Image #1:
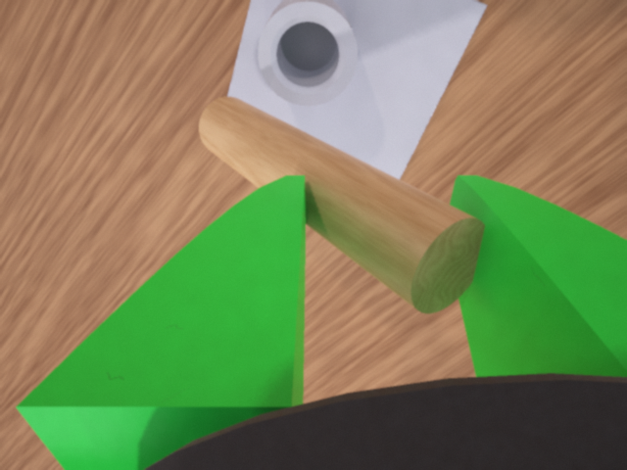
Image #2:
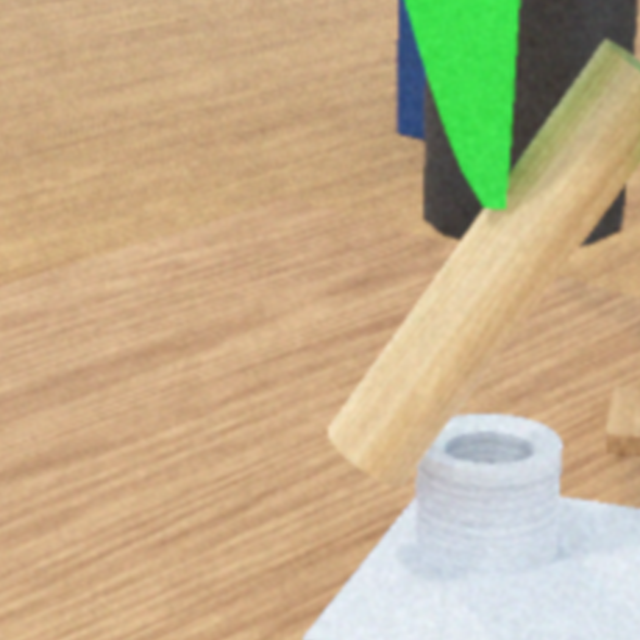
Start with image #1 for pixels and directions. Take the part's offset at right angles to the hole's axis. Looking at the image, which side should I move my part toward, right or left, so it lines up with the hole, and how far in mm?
Right, 18.8 mm

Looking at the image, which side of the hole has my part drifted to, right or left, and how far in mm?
Left, 18.8 mm

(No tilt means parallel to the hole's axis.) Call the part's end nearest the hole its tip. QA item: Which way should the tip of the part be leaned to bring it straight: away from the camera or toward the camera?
The tip should be leaned 15° toward the camera.

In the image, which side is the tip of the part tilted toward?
Left

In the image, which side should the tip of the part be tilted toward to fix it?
Right

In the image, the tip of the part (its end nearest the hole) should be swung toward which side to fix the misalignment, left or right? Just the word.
right

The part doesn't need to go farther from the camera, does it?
No, it doesn't.

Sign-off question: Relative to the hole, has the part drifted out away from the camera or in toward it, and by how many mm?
Out away from the camera, 29.4 mm

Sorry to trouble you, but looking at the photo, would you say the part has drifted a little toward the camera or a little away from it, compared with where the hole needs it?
away
